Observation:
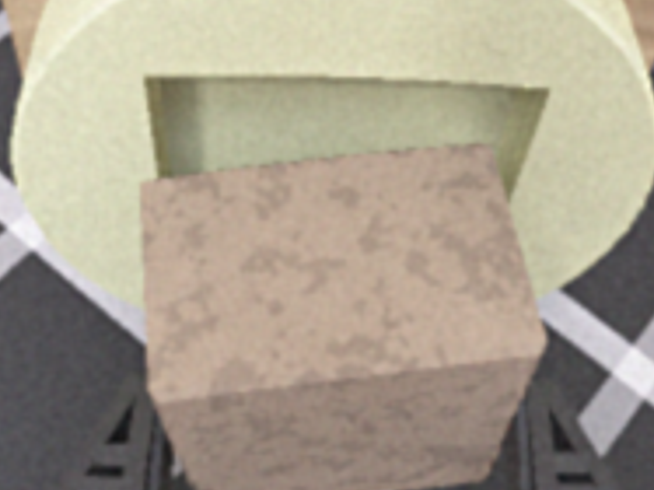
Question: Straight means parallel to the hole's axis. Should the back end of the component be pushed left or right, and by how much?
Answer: Left, 7°

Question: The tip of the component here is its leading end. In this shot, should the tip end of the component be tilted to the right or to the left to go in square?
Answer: It should be tilted to the right.

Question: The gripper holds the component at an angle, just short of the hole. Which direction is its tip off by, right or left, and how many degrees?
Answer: Left, 7 degrees

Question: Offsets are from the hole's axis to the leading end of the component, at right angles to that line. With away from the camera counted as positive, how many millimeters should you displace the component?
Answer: -7 mm

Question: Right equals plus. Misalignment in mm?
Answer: -3 mm

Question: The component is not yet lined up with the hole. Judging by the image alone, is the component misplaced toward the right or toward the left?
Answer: Toward the left

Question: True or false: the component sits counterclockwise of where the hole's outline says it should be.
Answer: True.

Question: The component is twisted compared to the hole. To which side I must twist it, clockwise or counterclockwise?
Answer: Clockwise
